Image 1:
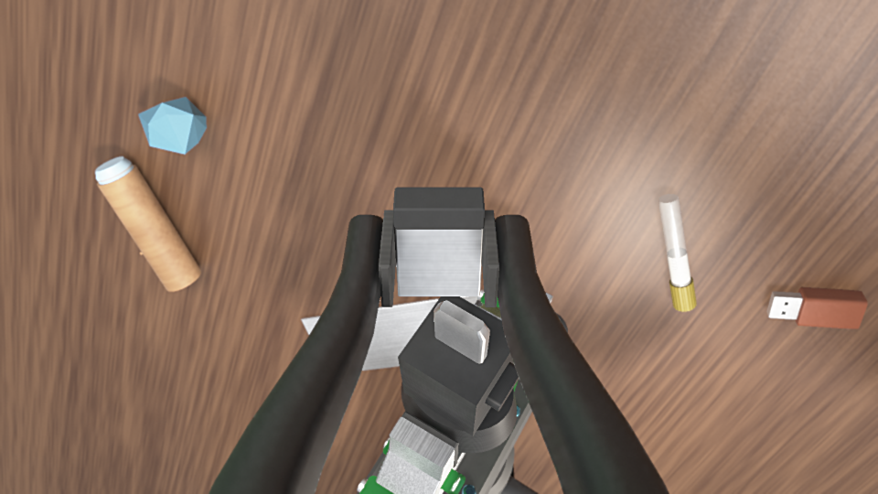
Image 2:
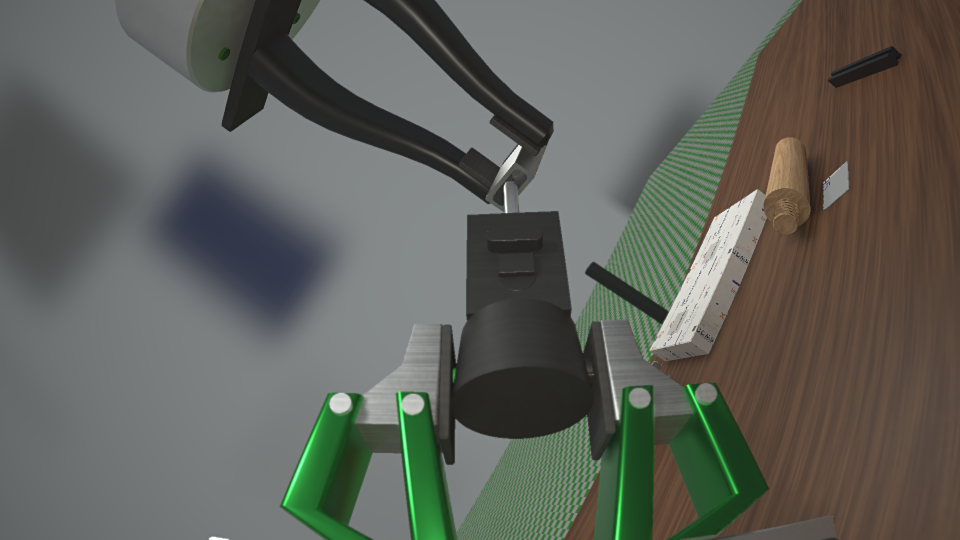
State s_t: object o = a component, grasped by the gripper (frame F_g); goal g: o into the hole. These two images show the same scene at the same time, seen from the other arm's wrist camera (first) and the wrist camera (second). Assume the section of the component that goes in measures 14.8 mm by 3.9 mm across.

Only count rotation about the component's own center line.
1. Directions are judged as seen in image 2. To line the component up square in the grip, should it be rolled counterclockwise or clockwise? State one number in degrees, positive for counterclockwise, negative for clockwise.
-2

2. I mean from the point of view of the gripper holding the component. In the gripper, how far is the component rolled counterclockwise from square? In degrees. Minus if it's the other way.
2

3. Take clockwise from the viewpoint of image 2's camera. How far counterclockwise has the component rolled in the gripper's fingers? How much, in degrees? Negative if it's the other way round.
2
